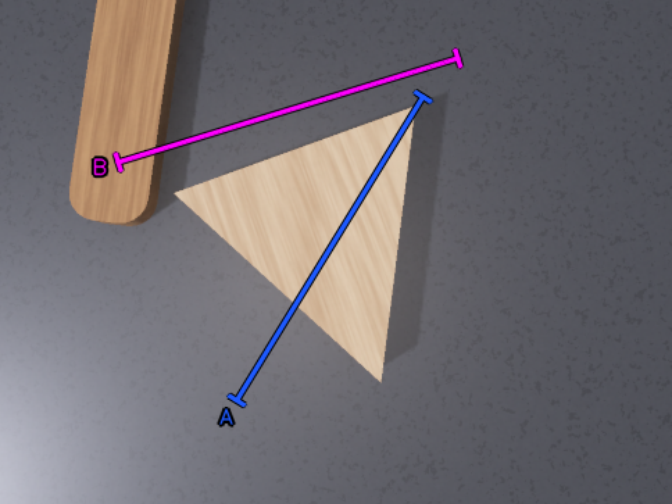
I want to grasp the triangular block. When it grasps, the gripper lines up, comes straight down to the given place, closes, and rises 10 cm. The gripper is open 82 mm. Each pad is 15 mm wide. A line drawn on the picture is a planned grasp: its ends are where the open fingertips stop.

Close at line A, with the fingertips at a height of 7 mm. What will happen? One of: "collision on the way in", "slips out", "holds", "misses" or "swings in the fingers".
holds
